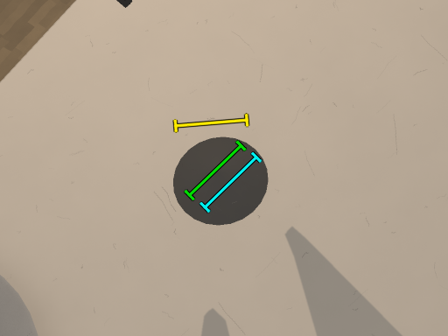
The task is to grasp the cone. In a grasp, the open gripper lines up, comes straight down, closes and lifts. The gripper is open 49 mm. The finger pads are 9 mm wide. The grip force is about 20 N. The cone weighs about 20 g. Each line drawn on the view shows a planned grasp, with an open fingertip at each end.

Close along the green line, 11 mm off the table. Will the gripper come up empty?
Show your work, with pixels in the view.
Open fingertips: (189, 195) and (241, 145)
Way in: clear.
The fingers overlap it by 8 mm from their tips.
They meet a corner or a slope.
That's too steep for friction to hold.
Answer: Yes
